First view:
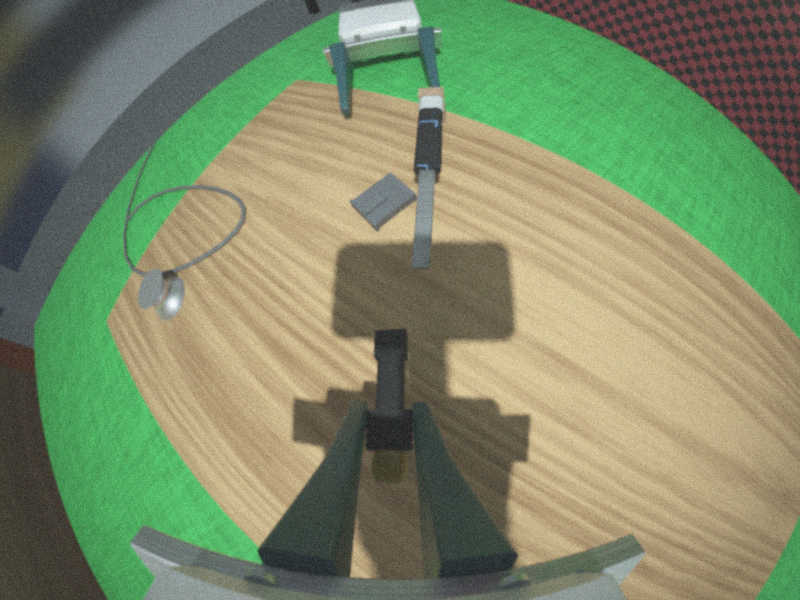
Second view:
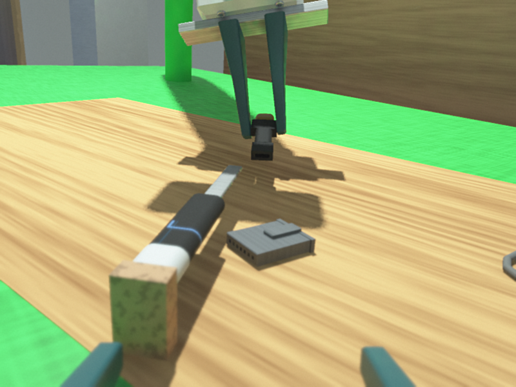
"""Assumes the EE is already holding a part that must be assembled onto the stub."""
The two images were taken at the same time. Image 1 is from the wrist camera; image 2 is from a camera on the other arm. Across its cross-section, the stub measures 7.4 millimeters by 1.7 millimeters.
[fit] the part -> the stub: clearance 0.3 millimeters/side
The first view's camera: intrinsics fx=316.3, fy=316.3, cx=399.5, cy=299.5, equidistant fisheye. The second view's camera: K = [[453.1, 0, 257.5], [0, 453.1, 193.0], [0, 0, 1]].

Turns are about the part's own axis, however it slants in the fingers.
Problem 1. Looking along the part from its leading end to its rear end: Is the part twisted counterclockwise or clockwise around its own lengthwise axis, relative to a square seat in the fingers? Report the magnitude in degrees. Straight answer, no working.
11° clockwise
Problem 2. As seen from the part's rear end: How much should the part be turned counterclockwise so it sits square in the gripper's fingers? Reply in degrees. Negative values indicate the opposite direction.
-11
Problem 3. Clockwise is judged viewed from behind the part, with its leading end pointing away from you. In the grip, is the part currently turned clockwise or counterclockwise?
counterclockwise
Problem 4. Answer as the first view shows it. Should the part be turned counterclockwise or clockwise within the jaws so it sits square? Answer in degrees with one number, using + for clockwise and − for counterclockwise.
11
